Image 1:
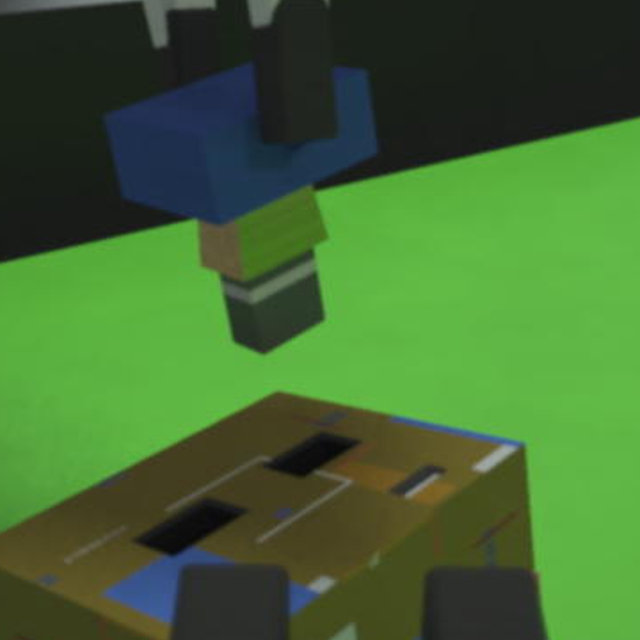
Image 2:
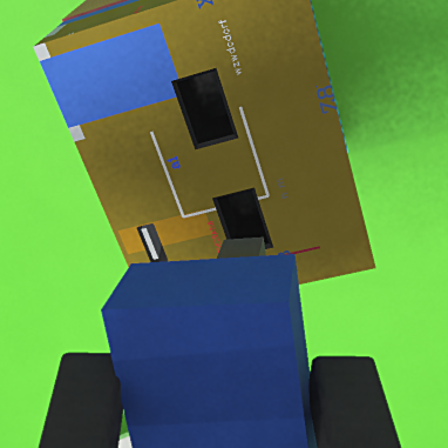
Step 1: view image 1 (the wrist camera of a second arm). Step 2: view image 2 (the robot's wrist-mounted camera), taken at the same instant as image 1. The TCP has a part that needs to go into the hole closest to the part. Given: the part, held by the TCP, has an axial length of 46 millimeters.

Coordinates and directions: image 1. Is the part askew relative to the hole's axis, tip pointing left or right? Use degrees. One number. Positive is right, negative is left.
+3
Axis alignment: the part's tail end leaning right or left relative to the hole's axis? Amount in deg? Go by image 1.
left, 3°
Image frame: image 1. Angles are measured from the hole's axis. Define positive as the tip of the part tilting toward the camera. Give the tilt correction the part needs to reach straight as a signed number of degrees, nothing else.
10
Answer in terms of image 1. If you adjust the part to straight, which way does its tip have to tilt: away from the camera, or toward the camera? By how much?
Toward the camera, 10 degrees
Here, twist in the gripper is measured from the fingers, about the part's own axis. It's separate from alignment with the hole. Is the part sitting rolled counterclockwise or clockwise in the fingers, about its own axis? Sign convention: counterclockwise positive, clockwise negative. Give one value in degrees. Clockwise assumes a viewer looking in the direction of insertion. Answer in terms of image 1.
+10
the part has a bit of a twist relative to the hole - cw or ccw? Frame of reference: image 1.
cw
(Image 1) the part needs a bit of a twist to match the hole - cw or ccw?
ccw
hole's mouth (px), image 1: (312, 453)
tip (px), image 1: (279, 332)
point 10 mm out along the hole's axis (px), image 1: (306, 404)
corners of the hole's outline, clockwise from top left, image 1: (265, 465), (321, 433), (357, 442), (302, 475)
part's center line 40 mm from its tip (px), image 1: (241, 125)
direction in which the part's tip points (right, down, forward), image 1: [0.15, 0.91, 0.38]
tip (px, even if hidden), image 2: (248, 269)
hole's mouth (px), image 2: (243, 223)
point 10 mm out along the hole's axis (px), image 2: (242, 244)
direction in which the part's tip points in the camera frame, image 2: [0.20, -0.31, 0.93]
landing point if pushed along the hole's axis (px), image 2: (249, 213)
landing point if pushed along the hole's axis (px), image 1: (295, 456)
